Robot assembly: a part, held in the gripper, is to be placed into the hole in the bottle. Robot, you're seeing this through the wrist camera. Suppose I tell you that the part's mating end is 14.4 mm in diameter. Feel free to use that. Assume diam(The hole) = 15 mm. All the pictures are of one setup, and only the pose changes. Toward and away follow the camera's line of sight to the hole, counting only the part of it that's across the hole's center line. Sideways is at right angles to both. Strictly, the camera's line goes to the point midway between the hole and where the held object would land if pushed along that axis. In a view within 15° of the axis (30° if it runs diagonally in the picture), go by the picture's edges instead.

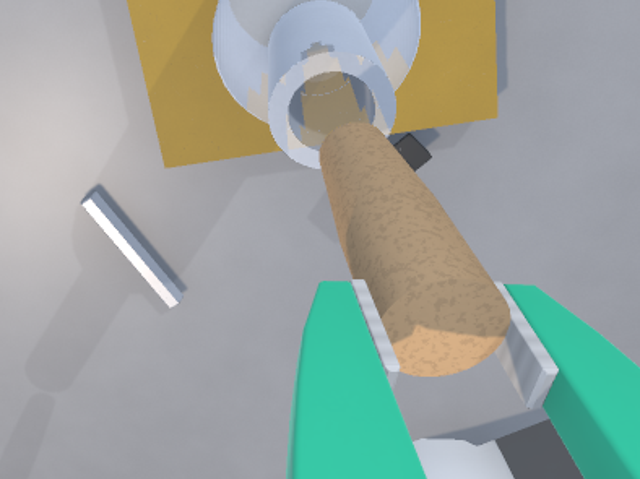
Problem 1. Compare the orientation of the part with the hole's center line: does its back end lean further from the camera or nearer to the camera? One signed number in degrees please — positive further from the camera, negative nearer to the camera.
9

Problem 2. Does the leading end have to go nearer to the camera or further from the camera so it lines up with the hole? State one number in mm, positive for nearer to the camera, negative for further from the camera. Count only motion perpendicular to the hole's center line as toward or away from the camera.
4
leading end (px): (352, 152)
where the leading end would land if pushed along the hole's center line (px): (346, 129)
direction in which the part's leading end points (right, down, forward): [0.02, -0.55, 0.84]
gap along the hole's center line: 11 mm

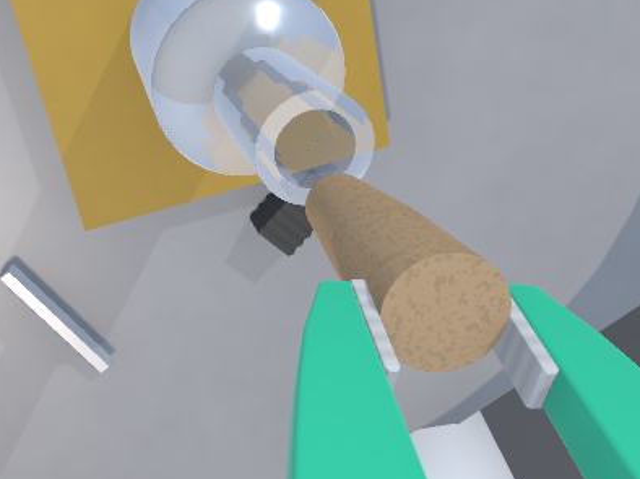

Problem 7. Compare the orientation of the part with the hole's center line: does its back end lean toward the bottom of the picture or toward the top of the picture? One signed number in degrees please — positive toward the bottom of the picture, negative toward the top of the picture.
-4

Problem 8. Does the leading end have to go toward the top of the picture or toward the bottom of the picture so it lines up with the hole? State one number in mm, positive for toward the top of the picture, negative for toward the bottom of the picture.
6
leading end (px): (337, 204)
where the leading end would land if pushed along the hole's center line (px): (318, 182)
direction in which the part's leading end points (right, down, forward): [-0.02, -0.31, 0.95]
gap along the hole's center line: 11 mm

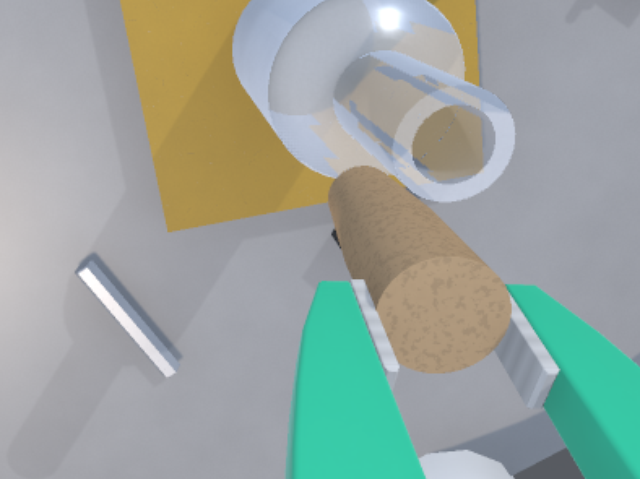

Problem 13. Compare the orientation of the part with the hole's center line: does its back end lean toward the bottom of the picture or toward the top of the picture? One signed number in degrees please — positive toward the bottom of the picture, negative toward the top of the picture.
0

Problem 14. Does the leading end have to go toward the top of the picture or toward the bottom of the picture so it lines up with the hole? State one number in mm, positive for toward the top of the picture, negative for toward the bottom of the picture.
6
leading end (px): (360, 196)
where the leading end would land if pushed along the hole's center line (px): (343, 176)
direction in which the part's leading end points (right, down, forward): [0.08, -0.34, 0.94]
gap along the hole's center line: 12 mm

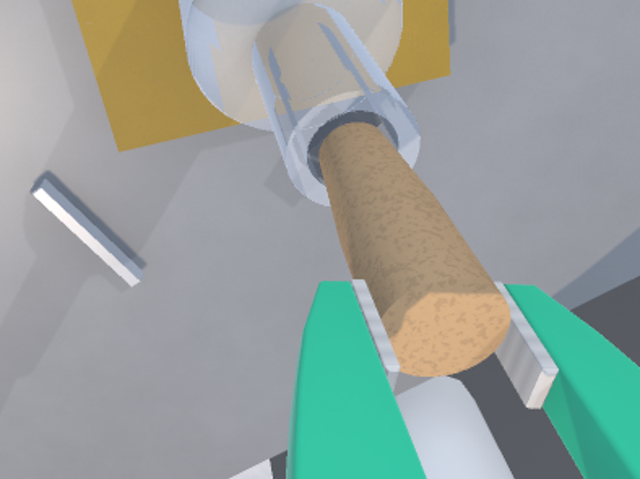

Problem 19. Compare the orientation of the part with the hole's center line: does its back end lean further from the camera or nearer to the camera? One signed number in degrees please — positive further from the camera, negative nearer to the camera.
0

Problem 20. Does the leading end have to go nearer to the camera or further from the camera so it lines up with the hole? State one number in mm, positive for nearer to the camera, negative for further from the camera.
0
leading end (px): (352, 152)
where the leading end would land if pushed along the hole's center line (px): (352, 151)
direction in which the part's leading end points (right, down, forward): [0.02, -0.55, 0.84]
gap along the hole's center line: 0 mm

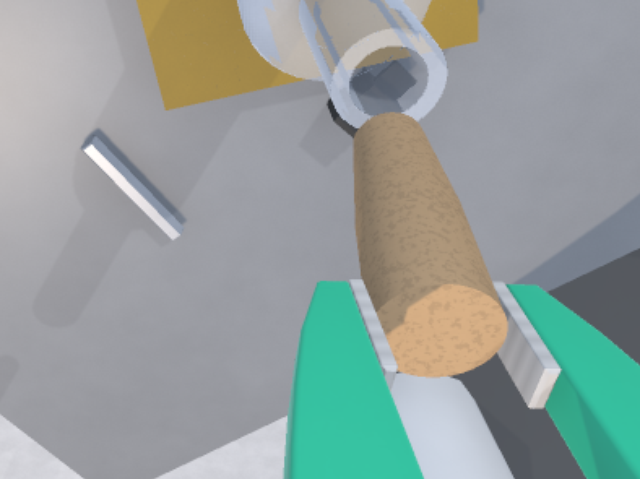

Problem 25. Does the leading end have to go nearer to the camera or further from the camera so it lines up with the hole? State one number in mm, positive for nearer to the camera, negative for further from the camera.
-5
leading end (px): (388, 142)
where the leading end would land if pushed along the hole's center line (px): (354, 74)
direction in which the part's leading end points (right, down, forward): [0.15, -0.59, 0.79]
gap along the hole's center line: 27 mm

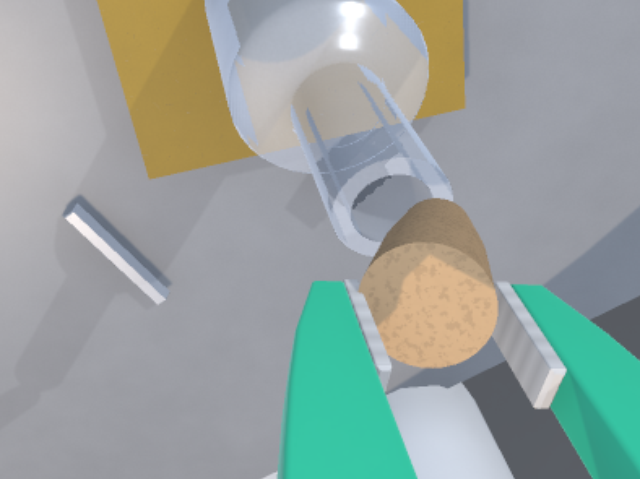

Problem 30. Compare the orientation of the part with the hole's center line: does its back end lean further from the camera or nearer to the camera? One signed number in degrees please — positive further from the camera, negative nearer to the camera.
-30

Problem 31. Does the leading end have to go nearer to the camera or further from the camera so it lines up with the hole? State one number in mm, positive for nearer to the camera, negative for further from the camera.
-1
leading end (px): (435, 230)
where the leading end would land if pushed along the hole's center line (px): (413, 192)
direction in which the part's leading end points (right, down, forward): [0.40, -0.18, 0.90]
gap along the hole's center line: 12 mm

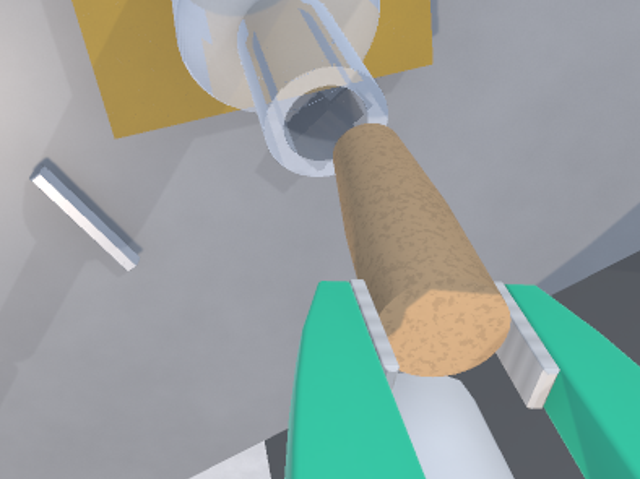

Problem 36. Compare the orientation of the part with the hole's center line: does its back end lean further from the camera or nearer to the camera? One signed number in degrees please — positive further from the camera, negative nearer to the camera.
-2
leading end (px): (366, 153)
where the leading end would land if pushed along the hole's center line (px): (349, 120)
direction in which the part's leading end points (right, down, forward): [0.07, -0.54, 0.84]
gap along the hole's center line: 12 mm

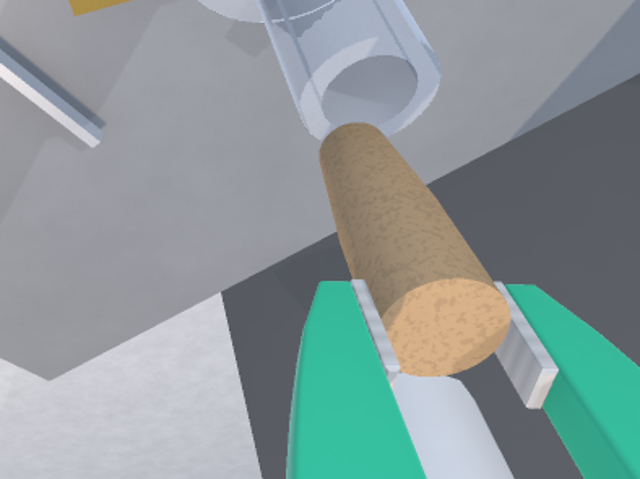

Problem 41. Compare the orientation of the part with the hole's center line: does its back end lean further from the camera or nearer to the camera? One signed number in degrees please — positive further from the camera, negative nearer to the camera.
-17

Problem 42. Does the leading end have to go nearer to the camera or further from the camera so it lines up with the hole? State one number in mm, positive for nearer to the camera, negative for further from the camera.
9
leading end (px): (352, 152)
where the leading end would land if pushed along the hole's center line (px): (349, 145)
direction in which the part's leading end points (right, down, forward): [0.02, -0.55, 0.84]
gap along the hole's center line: 2 mm
